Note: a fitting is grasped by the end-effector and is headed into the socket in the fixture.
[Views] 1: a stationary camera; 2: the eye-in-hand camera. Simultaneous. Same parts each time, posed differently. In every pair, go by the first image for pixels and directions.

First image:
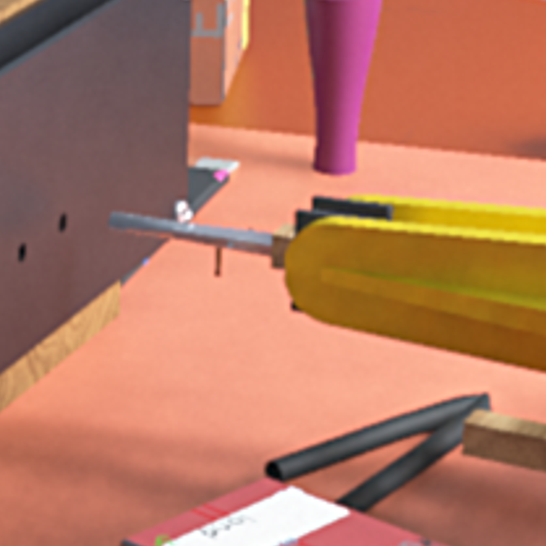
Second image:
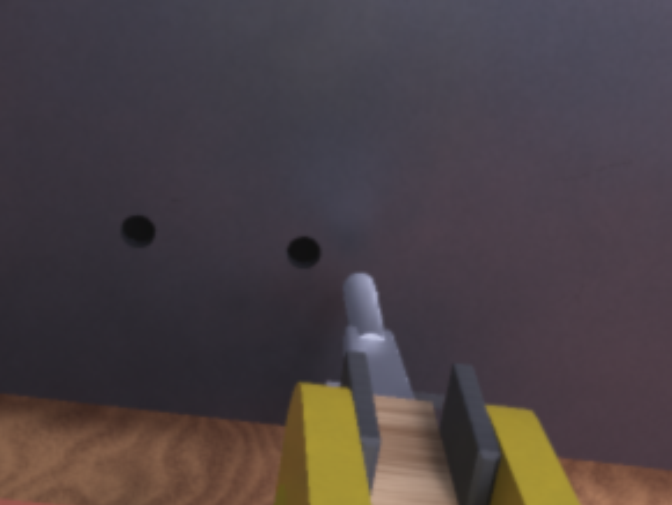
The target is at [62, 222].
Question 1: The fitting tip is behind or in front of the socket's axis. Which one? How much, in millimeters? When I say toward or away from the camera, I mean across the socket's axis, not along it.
Behind, 5.8 mm
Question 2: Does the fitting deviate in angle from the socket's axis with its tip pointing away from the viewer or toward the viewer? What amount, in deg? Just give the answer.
0.0°
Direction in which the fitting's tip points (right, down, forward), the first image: [-0.87, -0.19, 0.46]
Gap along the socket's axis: 8.3 mm

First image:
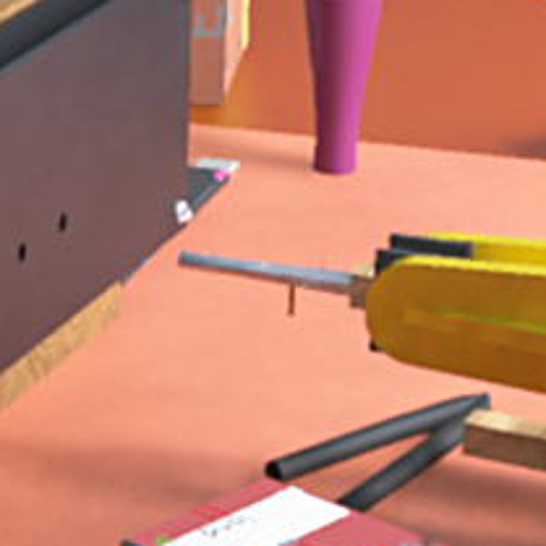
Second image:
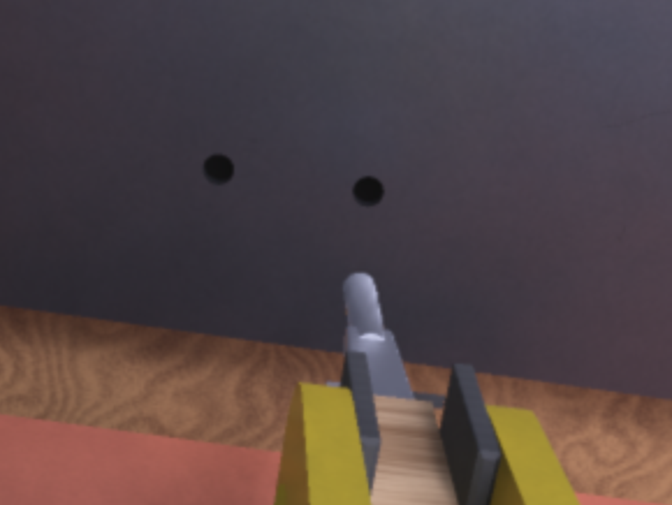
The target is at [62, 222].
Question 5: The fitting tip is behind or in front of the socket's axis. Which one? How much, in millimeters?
Behind, 0.3 mm
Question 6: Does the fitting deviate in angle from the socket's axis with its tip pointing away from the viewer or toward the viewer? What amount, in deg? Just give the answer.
Toward, 2.9°
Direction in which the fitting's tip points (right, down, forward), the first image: [-0.89, -0.18, 0.42]
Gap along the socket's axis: 26.8 mm

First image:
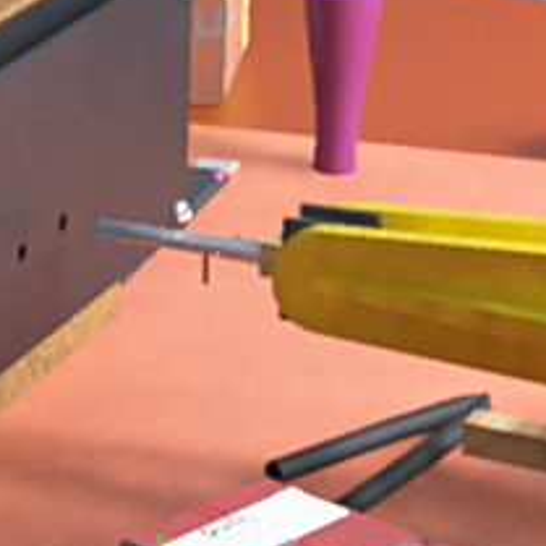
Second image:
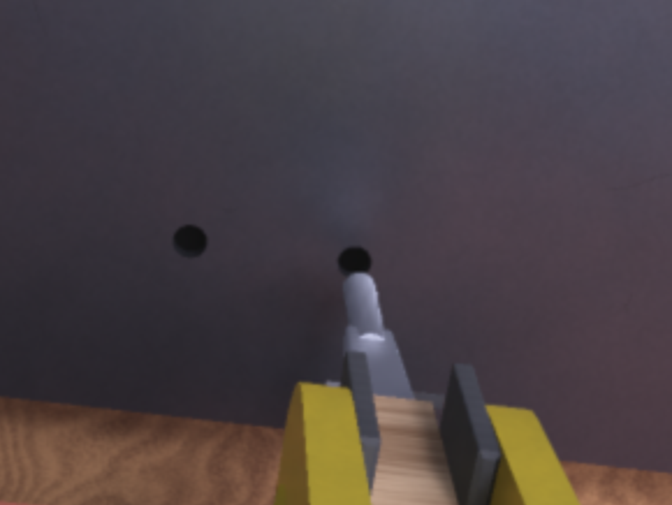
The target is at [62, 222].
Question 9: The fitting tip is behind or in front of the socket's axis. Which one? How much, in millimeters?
0.0 mm
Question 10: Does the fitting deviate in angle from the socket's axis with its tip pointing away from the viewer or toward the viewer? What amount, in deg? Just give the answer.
0.0°
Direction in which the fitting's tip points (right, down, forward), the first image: [-0.87, -0.19, 0.46]
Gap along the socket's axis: 8.1 mm

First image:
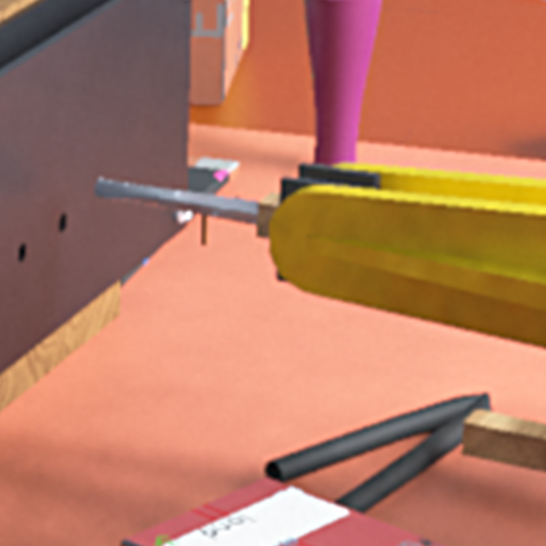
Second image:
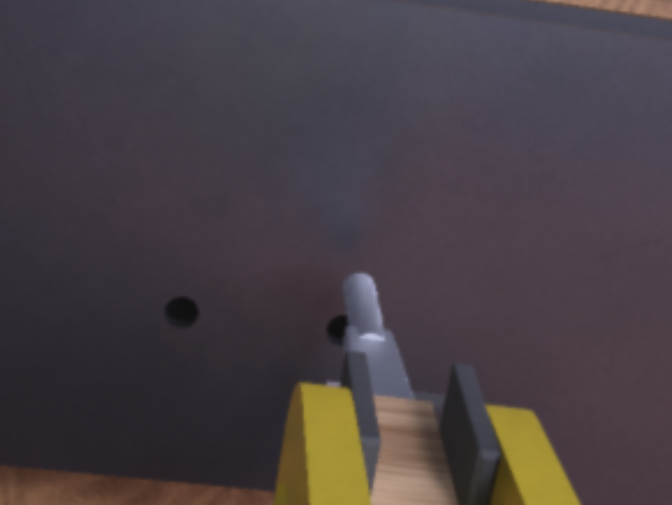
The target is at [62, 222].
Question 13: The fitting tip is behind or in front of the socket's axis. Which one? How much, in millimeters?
In front, 3.4 mm
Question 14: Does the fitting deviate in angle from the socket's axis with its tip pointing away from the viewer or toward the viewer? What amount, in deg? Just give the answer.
Away, 1.4°
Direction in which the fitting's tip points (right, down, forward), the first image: [-0.85, -0.20, 0.48]
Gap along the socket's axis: 8.0 mm

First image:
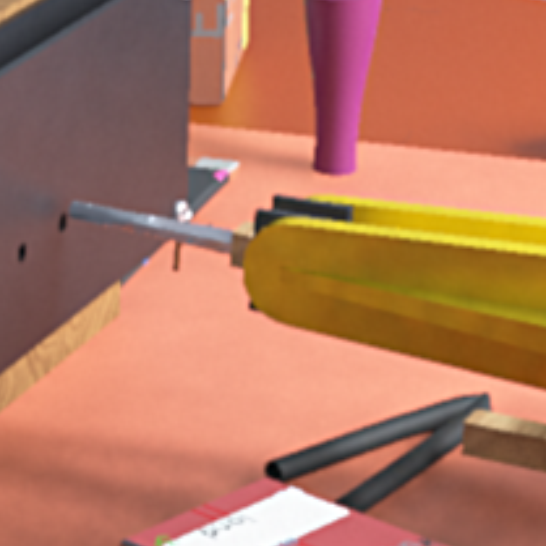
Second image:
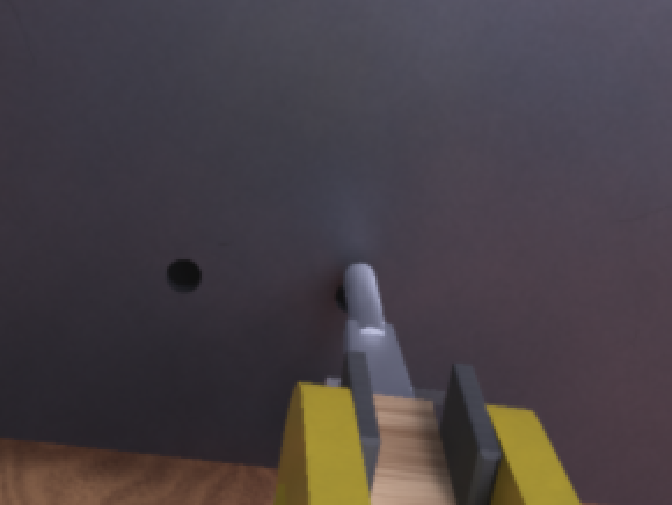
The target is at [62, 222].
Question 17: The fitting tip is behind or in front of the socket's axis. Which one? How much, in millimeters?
In front, 1.1 mm
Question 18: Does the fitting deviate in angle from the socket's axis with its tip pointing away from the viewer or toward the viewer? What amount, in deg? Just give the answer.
Toward, 1.3°
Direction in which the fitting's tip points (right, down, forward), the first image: [-0.87, -0.24, 0.44]
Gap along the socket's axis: 2.0 mm

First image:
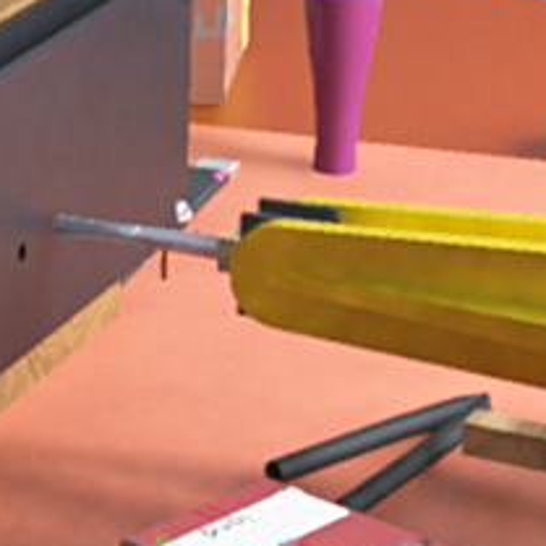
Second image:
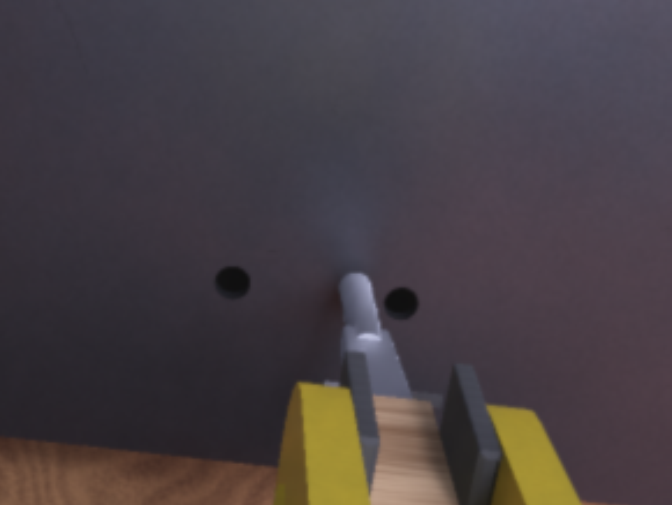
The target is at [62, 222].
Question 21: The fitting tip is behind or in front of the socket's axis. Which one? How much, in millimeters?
In front, 6.1 mm
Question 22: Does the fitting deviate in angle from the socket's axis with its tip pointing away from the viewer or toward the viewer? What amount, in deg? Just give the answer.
Toward, 0.5°
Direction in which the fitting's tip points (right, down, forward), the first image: [-0.87, -0.18, 0.46]
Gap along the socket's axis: 1.4 mm
